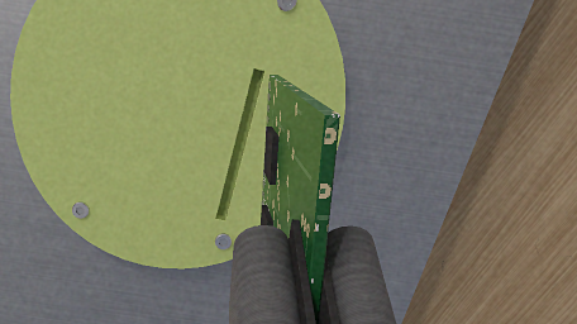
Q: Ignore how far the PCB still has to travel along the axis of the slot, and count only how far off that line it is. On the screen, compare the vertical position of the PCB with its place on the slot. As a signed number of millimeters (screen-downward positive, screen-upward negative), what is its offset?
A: -5.2 mm

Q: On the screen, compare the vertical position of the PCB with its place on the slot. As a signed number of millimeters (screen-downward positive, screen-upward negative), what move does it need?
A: +5.2 mm

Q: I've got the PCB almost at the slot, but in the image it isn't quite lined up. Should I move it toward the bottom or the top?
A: bottom

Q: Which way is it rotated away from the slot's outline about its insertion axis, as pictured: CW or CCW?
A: CCW
